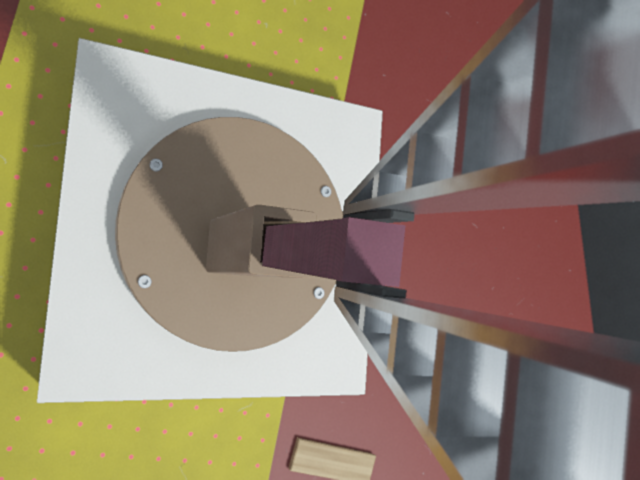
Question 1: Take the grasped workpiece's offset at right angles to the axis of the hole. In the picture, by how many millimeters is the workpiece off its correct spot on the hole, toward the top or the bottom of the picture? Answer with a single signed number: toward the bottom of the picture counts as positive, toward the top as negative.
+2.9 mm
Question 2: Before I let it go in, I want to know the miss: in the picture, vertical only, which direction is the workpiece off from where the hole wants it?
Down
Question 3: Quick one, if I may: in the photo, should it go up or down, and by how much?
Up, 2.9 mm
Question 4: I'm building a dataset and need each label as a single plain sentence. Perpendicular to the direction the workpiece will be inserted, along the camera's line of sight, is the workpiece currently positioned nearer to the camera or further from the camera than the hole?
It is positioned nearer to the camera.
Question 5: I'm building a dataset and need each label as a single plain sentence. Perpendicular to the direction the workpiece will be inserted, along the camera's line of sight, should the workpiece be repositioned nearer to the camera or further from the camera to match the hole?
It should be repositioned further from the camera.
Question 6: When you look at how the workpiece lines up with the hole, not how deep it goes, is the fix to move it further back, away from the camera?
Yes
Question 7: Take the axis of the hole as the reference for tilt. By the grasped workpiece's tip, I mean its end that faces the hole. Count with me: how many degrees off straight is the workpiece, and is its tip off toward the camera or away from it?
6.4 degrees, away from the camera.
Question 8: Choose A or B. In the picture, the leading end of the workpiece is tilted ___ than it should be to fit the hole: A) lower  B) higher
B
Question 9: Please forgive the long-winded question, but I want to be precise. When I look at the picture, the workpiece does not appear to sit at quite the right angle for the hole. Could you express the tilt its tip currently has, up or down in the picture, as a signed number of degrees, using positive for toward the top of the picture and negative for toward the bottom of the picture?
+2.1°
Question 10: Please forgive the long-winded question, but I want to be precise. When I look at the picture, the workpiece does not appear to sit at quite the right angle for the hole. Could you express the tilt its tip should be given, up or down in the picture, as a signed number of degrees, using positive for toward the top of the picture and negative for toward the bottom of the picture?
-2.1°
